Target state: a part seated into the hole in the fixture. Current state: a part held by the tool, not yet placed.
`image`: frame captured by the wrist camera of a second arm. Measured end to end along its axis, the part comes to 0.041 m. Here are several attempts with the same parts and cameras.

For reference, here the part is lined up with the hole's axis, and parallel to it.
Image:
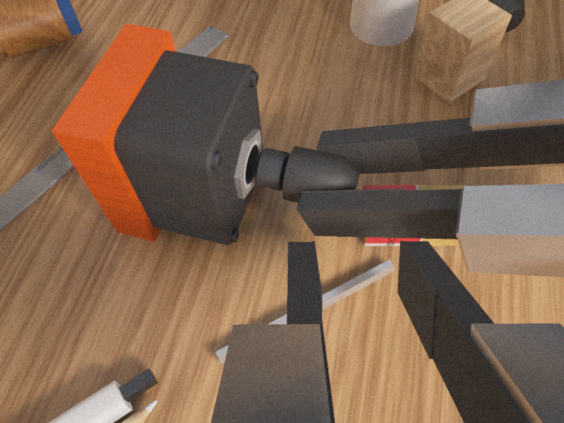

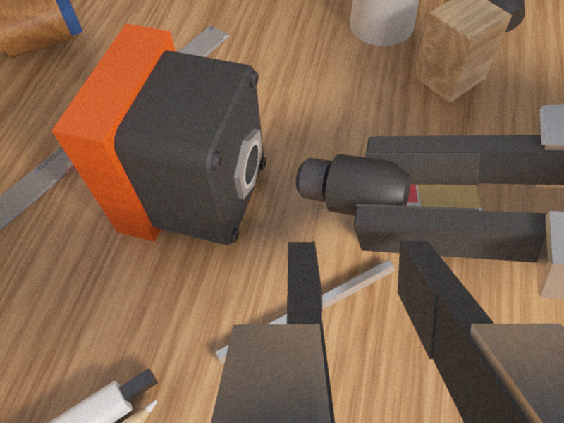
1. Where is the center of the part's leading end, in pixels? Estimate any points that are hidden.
(301, 176)
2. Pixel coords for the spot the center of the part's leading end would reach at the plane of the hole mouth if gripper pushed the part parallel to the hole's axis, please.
(247, 165)

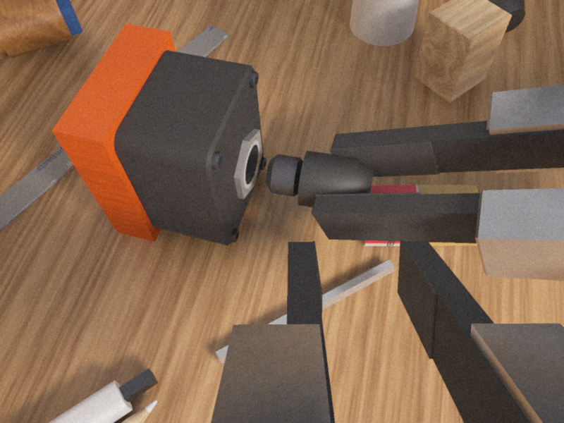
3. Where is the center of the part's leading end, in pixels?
(269, 172)
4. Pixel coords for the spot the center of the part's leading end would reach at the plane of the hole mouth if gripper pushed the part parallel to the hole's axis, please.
(250, 168)

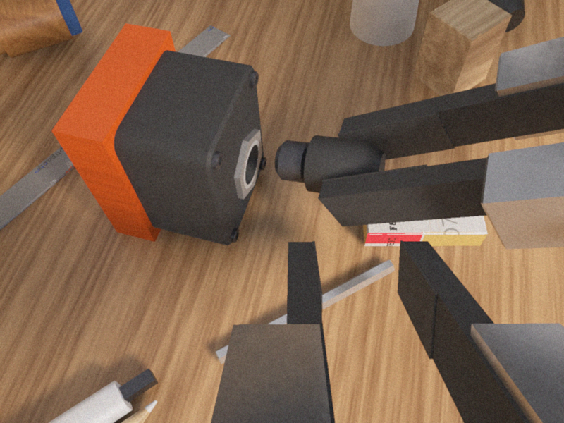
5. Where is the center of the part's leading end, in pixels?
(279, 159)
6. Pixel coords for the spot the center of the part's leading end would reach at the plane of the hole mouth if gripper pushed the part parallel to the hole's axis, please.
(252, 153)

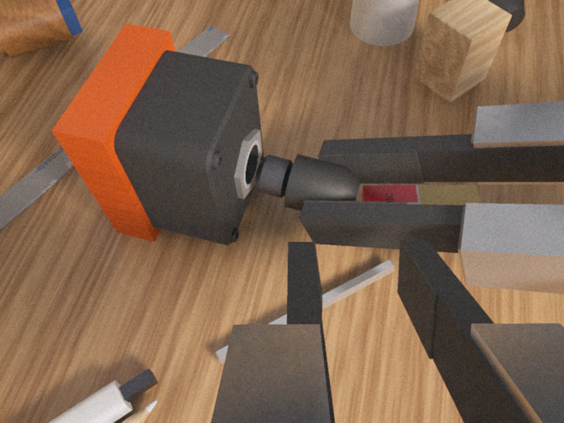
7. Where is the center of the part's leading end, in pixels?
(259, 172)
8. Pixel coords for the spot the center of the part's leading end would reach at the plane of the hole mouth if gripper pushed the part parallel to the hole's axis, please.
(251, 170)

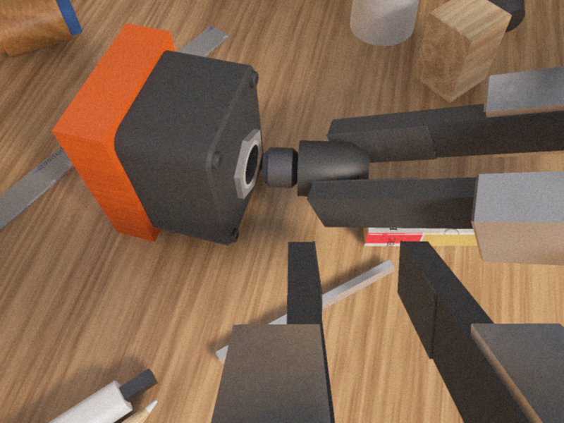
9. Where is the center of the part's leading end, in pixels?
(263, 167)
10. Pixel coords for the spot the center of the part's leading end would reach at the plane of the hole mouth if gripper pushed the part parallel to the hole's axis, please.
(249, 163)

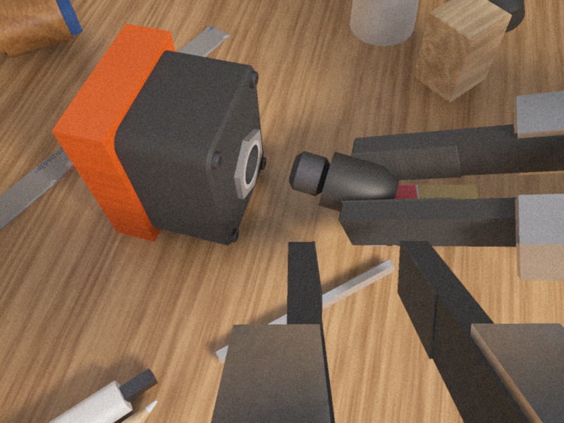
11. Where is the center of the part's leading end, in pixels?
(292, 168)
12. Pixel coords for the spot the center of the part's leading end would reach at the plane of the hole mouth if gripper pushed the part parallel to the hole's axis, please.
(251, 159)

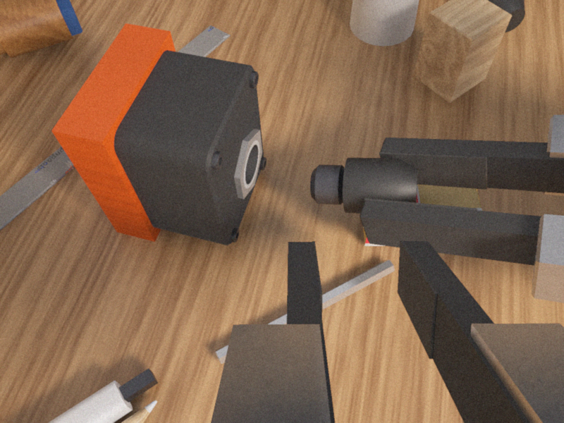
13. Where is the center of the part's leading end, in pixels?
(313, 184)
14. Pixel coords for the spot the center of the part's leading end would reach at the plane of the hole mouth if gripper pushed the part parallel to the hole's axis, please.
(252, 170)
